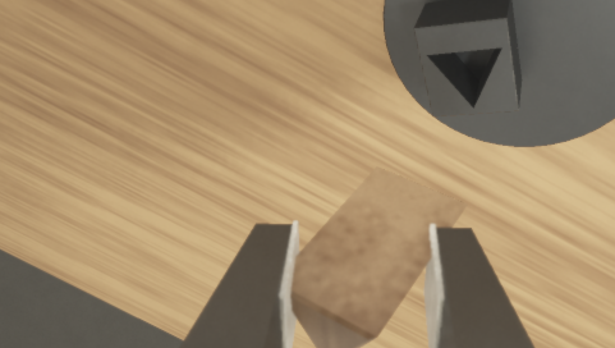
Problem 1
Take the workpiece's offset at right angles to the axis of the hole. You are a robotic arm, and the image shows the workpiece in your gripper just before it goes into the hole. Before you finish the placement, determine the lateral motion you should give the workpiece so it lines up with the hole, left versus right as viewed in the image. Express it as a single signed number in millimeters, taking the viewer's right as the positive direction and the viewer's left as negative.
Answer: +2 mm
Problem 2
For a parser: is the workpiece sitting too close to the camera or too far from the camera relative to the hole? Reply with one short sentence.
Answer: It is too close to the camera.
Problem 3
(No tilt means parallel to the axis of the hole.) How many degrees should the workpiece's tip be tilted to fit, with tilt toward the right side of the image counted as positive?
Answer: -17°
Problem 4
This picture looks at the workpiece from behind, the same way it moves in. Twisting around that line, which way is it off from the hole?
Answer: Clockwise.
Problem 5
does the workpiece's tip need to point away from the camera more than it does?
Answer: yes
